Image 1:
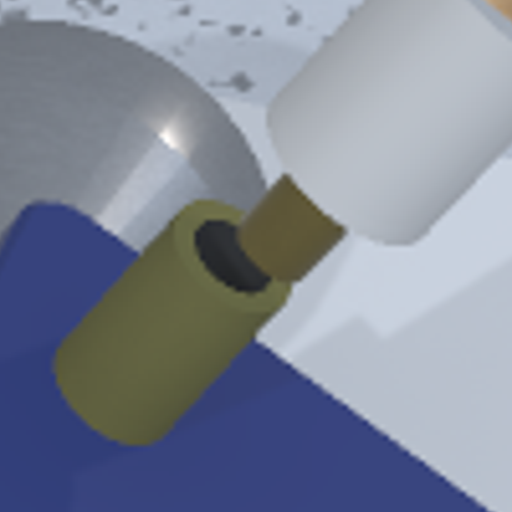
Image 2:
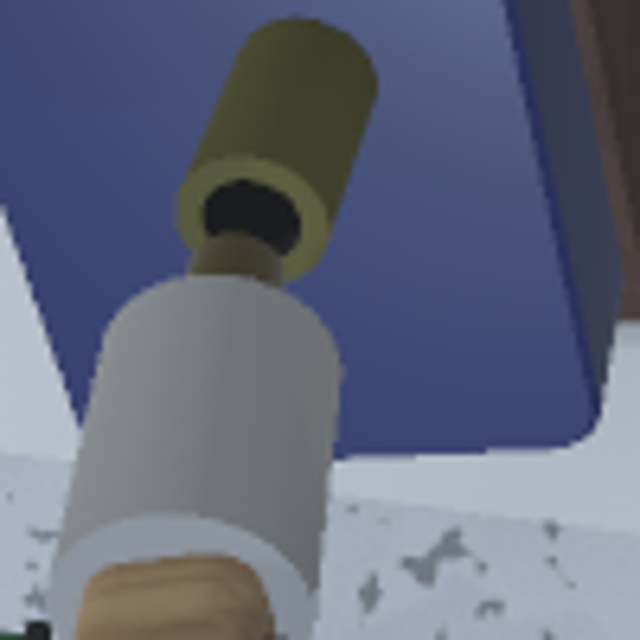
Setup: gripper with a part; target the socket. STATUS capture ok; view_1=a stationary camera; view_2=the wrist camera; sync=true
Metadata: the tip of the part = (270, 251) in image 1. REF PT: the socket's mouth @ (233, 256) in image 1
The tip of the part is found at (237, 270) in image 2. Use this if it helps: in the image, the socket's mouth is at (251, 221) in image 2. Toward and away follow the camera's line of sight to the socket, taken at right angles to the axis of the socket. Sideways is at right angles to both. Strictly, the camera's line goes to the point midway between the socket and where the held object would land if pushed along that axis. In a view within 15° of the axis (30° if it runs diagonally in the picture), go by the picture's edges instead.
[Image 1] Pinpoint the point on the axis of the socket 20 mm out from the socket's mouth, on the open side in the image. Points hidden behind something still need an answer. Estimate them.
(371, 103)

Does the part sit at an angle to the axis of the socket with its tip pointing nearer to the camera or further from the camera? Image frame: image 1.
nearer

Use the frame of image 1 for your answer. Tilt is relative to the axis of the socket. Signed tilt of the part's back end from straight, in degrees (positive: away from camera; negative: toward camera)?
+7.3°

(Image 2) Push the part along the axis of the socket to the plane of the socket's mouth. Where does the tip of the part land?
(247, 243)

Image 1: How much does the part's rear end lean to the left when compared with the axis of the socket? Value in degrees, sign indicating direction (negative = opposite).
-0.6

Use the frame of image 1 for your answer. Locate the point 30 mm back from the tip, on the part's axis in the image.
(502, 3)

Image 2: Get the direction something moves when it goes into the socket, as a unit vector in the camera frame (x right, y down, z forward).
[0.14, -0.54, 0.83]

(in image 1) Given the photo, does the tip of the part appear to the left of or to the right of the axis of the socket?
right

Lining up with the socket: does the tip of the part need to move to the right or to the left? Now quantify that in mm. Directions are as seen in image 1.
left, 1.9 mm

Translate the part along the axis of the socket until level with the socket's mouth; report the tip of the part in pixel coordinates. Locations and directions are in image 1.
(249, 275)
